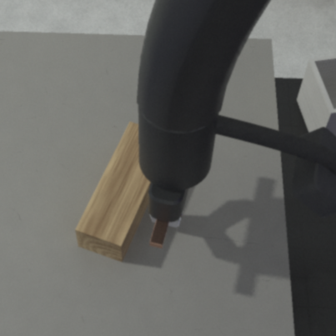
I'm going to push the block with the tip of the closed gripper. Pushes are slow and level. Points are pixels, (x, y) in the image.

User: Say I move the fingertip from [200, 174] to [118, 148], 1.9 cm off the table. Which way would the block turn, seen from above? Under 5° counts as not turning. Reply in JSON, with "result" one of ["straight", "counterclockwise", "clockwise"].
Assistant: {"result": "counterclockwise"}
